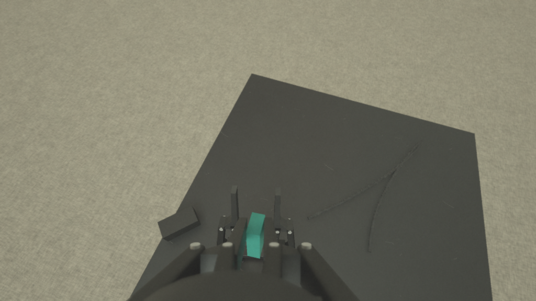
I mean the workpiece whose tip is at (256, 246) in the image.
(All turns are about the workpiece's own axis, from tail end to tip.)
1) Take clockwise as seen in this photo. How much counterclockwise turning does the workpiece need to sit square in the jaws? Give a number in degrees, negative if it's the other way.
13
